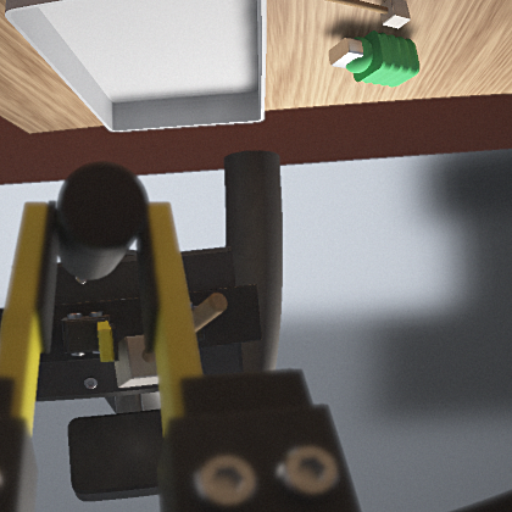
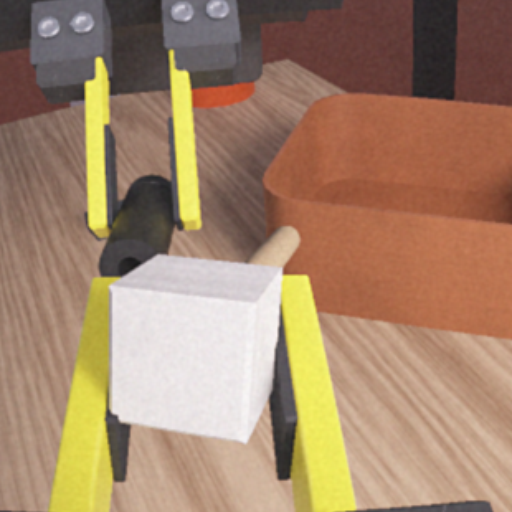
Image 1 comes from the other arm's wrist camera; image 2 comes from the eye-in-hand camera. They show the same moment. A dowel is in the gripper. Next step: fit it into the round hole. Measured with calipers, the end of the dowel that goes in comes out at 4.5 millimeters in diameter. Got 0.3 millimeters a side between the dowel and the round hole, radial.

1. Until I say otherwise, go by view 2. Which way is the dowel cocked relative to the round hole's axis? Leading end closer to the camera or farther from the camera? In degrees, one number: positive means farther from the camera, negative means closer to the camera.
14

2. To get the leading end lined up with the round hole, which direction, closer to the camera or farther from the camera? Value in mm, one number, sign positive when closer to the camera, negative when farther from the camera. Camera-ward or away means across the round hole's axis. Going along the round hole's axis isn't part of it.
-16.0

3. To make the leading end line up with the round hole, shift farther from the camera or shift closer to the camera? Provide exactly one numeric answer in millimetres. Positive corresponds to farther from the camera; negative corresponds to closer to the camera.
16.0

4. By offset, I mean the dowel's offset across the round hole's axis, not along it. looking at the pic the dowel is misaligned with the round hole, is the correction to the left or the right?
to the left
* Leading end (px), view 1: (219, 301)
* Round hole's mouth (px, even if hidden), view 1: (89, 247)
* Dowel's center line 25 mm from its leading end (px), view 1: (176, 335)
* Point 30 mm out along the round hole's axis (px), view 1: (82, 268)
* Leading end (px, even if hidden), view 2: (286, 238)
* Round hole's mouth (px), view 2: (130, 268)
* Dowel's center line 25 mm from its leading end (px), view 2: (256, 273)
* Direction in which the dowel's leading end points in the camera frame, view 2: [0.27, -0.20, 0.94]
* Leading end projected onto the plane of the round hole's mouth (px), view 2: (284, 212)
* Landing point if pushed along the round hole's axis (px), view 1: (235, 296)

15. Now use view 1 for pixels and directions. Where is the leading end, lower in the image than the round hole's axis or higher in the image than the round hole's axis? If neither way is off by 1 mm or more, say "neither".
Lower

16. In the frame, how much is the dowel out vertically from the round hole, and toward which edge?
10.0 mm, toward the bottom edge
